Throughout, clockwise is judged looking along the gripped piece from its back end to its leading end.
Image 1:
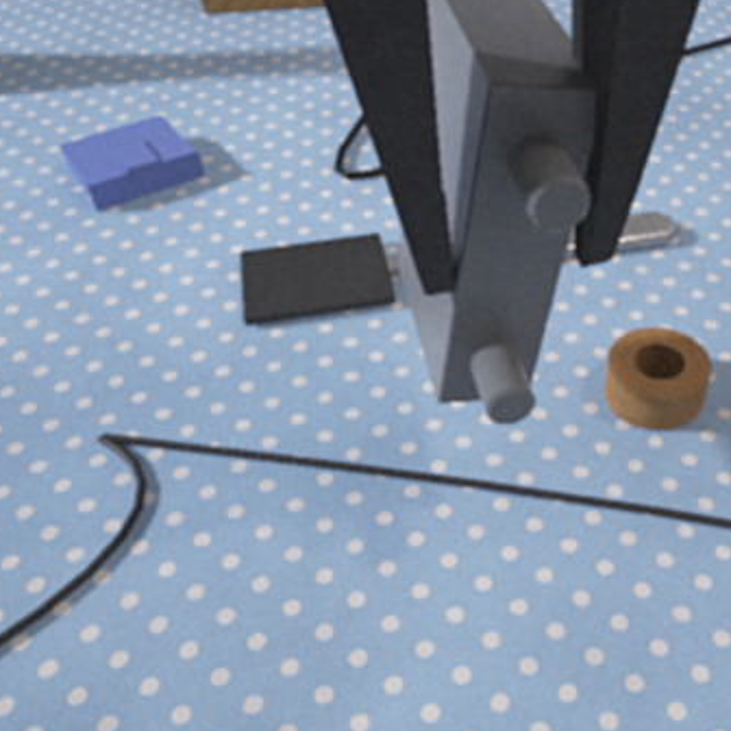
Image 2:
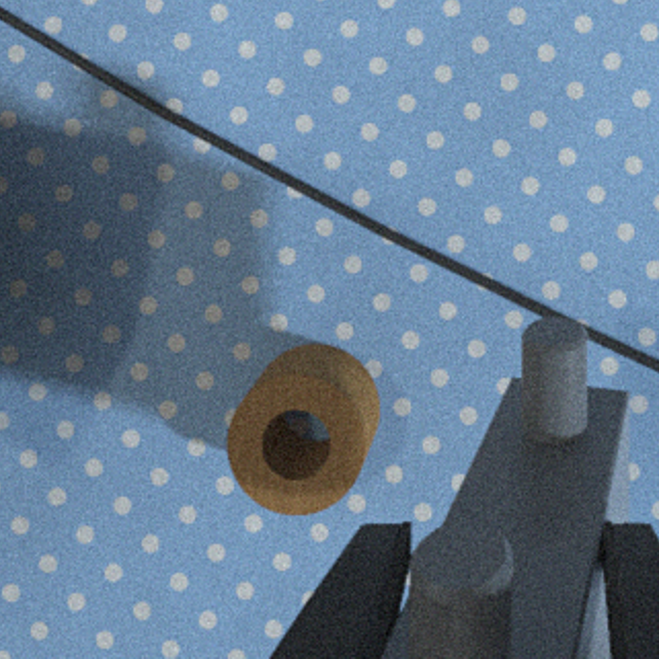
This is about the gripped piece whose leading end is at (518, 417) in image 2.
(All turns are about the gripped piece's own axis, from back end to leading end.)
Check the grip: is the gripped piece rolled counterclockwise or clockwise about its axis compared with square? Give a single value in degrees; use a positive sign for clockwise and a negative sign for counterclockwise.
-12
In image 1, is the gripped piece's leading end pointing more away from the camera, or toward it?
Toward
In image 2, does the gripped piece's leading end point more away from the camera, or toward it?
Toward
